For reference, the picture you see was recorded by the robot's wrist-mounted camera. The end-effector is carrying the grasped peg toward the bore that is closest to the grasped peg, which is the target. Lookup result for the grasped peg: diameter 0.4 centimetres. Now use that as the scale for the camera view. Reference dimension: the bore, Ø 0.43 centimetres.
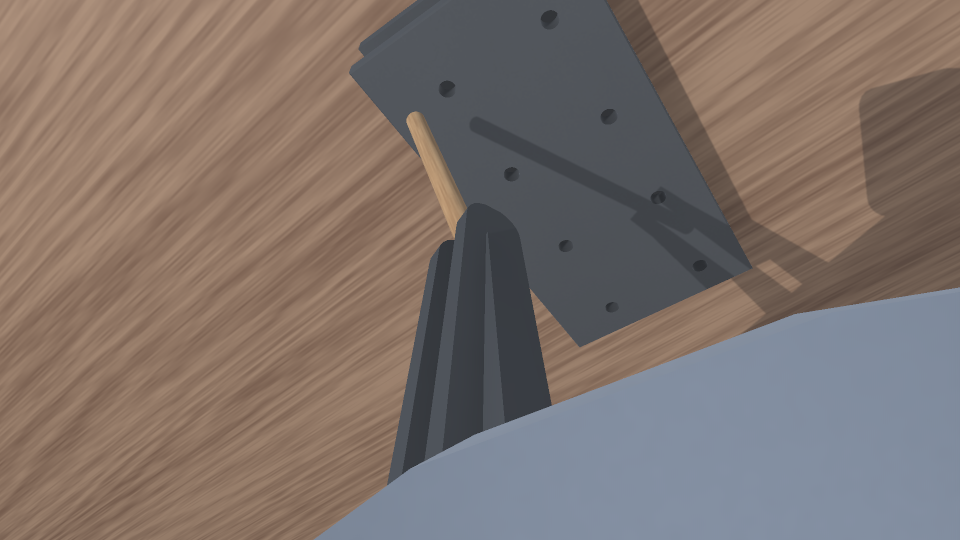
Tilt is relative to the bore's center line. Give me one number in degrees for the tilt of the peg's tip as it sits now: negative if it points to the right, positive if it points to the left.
+14°

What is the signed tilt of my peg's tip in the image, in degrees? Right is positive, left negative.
-14°

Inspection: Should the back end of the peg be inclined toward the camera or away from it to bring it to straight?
The back end should be inclined 5° away from the camera.

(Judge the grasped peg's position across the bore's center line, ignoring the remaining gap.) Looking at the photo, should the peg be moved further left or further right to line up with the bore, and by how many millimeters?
Further right, 6 mm
